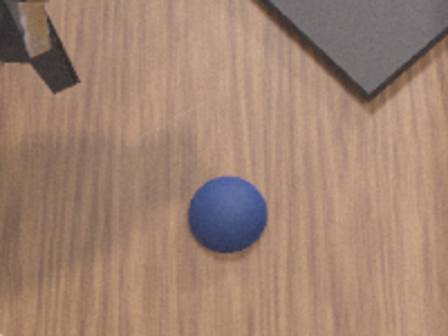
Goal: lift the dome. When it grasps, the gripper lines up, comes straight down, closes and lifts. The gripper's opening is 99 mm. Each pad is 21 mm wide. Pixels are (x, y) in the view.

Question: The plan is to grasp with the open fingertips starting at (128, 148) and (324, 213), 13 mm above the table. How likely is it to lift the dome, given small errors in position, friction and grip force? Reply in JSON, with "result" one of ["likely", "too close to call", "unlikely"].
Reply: {"result": "unlikely"}
